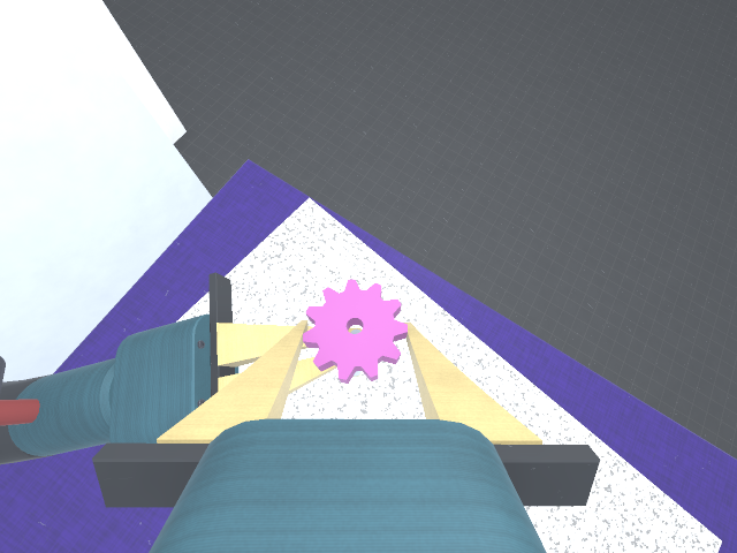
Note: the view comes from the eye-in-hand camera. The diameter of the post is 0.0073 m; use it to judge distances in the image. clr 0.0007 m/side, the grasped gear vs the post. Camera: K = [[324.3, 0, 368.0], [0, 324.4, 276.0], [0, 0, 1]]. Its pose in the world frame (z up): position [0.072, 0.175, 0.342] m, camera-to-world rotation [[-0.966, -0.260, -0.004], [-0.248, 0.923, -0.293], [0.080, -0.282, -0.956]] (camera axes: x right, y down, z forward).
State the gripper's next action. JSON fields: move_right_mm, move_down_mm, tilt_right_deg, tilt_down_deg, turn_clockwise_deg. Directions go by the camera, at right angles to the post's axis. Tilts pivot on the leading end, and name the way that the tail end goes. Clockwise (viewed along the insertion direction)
{"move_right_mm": 0.2, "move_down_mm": 0.5, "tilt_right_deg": 4, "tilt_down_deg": 5, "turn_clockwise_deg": 0}
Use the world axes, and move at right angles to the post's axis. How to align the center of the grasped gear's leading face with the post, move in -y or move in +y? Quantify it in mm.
0.4 mm +y
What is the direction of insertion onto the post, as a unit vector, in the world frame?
[-0.07, 0.11, -0.99]
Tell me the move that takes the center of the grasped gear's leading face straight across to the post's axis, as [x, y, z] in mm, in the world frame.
[-0.3, 0.4, 0.1]
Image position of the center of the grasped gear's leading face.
(356, 332)
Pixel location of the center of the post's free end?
(356, 335)
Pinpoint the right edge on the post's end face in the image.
(363, 335)
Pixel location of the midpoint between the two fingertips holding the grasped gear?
(356, 324)
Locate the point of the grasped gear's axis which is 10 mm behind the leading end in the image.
(354, 326)
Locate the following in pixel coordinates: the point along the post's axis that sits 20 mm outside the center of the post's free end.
(356, 326)
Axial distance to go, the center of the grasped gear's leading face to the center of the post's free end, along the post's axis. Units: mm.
Hard to tell from nearly end-on: probably 3 to 22 mm. A side view would help.
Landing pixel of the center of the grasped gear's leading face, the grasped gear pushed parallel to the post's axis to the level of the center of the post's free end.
(355, 334)
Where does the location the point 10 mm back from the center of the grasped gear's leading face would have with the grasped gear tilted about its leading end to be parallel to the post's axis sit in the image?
(356, 327)
